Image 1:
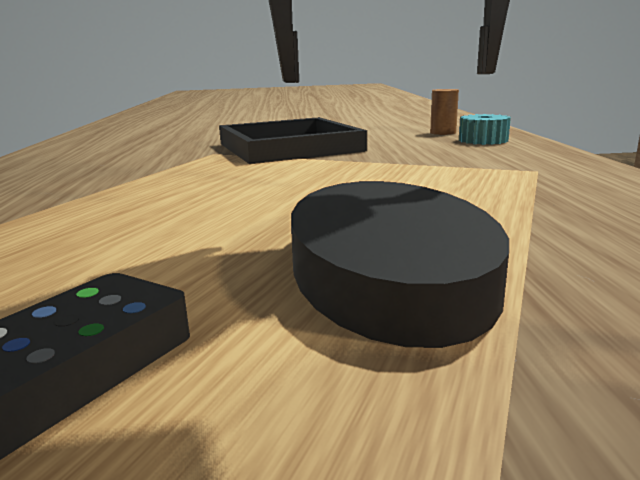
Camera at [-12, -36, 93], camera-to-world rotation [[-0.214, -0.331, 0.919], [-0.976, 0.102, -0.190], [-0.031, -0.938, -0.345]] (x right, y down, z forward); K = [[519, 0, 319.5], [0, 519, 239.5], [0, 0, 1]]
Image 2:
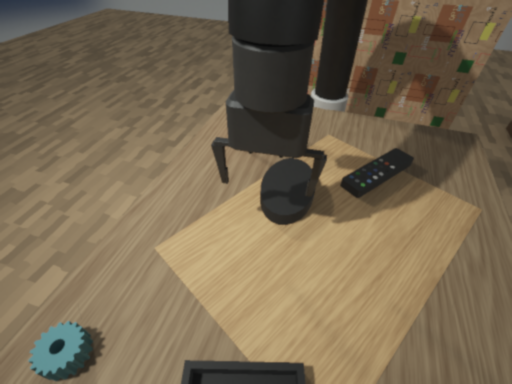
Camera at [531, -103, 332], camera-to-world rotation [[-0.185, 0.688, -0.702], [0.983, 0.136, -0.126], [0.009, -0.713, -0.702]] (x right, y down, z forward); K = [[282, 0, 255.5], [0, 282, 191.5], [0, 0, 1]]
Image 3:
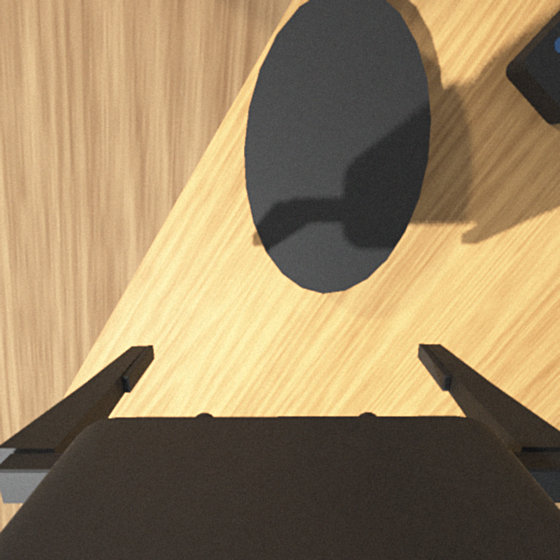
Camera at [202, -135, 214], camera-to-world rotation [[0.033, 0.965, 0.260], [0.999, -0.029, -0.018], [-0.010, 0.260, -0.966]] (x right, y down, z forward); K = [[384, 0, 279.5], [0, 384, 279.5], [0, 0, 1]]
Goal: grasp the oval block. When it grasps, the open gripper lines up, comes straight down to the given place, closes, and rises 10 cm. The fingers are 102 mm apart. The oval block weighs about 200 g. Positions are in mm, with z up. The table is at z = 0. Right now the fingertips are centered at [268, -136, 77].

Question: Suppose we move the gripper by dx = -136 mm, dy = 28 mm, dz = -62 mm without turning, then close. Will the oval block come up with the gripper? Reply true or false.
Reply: false

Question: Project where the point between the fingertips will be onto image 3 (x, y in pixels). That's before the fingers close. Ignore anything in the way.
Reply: [337, 11]

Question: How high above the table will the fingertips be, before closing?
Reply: 15 mm
